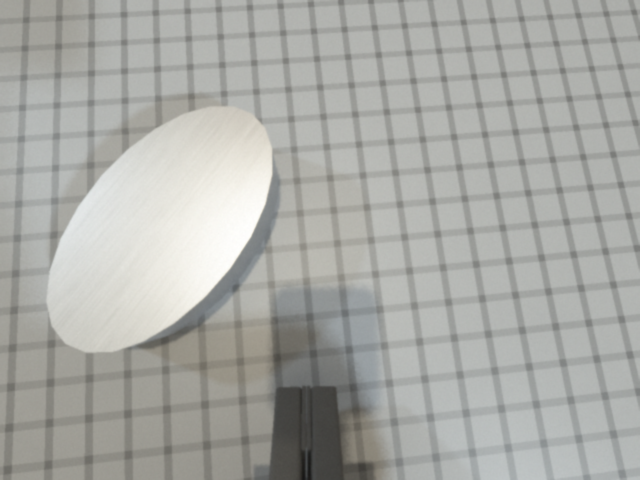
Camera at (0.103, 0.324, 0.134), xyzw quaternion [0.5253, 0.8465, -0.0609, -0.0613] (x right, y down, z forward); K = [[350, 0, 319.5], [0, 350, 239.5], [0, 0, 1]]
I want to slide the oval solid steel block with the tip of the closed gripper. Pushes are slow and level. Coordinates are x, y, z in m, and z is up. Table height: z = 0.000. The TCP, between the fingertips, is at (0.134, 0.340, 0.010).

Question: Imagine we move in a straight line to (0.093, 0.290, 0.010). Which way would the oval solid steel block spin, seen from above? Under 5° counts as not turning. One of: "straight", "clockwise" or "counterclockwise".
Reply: counterclockwise
